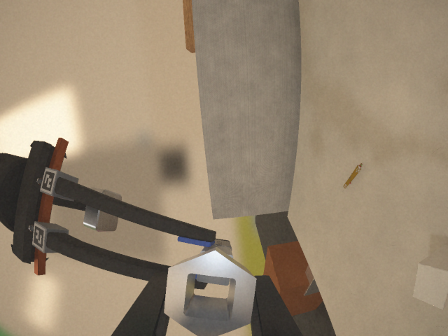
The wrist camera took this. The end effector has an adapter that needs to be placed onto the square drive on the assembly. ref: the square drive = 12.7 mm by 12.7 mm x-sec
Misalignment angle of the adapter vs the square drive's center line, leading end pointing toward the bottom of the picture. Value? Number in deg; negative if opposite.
4
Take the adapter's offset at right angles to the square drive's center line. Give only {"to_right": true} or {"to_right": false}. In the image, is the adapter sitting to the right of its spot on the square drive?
{"to_right": false}
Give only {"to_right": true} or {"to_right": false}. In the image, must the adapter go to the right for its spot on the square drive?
{"to_right": true}
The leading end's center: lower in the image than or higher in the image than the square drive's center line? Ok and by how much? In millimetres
4.9 mm lower
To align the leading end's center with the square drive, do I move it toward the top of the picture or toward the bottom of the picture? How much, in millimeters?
4.9 mm up
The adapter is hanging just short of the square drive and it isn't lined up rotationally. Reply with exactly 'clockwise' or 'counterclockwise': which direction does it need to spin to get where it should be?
clockwise
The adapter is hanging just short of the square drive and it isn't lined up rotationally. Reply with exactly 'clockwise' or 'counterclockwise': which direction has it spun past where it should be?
counterclockwise
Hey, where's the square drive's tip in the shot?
(214, 268)
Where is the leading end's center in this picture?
(212, 281)
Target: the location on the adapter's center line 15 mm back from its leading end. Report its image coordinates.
(210, 291)
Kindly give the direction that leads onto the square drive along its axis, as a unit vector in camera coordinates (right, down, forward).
[-0.01, 0.27, 0.96]
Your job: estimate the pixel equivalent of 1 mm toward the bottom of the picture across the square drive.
2.5
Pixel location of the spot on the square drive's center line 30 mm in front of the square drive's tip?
(209, 295)
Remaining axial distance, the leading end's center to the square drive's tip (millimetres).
Hard to tell from nearly end-on: roughly 0 to 7 mm. A look from the side would settle it.
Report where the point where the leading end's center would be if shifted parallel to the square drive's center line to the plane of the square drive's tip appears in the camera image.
(212, 280)
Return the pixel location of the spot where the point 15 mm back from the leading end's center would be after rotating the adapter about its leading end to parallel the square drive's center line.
(210, 294)
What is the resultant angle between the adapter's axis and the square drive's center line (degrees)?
4
